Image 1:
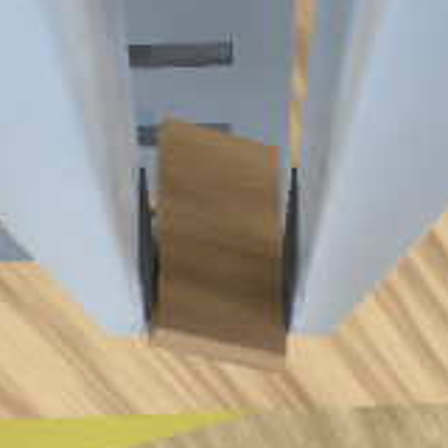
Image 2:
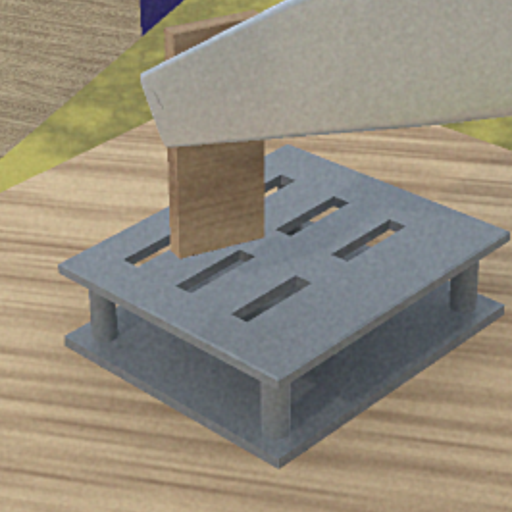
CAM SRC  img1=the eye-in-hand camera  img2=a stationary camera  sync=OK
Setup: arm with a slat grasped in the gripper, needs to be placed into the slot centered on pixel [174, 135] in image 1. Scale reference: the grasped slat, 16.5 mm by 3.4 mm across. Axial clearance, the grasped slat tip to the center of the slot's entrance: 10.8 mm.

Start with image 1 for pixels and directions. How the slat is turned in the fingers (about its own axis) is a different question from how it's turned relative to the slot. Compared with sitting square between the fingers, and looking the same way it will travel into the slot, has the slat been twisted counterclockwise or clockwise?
clockwise

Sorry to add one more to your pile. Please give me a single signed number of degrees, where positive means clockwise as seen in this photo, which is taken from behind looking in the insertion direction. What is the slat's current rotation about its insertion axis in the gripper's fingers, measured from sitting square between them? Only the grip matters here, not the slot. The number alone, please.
18

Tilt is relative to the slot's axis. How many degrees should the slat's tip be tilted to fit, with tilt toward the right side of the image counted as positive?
-3°

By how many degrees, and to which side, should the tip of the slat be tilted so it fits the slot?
3° to the left
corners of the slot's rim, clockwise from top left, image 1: (116, 126), (231, 122), (231, 144), (117, 147)
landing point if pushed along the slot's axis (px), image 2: (219, 297)
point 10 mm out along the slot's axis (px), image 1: (176, 176)

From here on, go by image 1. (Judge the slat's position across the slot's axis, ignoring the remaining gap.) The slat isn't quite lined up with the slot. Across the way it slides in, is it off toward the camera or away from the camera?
toward

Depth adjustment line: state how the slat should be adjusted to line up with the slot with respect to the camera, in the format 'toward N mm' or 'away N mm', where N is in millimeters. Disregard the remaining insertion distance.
away 6.3 mm

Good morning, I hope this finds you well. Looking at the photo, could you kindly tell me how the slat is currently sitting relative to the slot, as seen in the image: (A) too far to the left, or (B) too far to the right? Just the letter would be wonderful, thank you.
B

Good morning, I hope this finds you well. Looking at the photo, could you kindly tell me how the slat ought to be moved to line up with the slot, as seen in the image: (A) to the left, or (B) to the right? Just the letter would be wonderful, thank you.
A
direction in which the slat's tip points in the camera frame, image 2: [0.06, 0.90, 0.43]
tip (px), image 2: (218, 244)

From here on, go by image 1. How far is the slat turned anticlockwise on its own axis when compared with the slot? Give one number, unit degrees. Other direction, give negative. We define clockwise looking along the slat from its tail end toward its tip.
-18

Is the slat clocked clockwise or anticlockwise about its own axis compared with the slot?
clockwise
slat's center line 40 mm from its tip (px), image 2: (214, 24)
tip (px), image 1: (218, 140)
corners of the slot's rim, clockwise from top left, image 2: (175, 285), (239, 249), (255, 256), (190, 293)
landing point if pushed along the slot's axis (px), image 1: (214, 96)

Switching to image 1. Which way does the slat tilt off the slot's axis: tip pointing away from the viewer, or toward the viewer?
toward
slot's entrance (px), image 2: (215, 271)
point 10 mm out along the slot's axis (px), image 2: (214, 223)
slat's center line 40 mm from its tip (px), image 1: (218, 348)
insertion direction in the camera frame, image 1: [-0.05, -0.73, 0.68]
